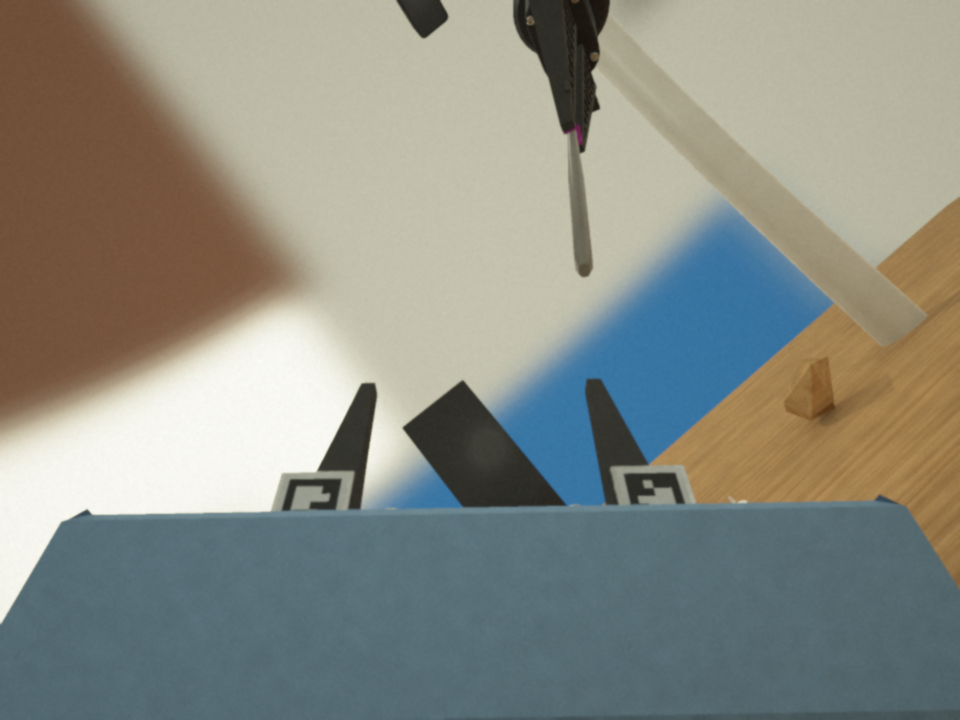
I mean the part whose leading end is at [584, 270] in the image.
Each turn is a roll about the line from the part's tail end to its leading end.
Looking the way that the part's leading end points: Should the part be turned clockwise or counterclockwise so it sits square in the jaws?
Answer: clockwise
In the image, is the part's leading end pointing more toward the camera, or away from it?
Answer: toward
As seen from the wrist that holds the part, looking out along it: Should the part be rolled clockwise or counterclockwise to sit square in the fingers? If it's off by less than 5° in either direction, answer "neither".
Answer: clockwise
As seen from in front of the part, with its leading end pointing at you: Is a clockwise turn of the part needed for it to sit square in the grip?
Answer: no
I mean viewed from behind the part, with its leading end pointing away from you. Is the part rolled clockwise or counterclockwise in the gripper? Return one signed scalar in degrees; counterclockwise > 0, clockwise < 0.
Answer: 15
